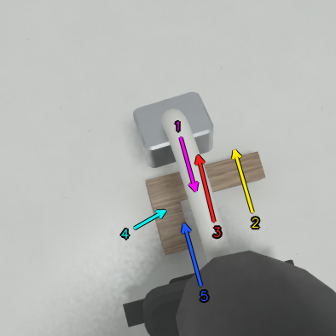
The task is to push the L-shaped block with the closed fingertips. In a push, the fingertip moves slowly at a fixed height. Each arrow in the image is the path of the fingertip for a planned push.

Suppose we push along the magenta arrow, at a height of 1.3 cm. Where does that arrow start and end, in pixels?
From [180, 138] to [195, 190]

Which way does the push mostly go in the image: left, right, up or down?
down

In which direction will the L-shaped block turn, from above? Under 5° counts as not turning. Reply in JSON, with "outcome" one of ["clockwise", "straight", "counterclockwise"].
{"outcome": "straight"}
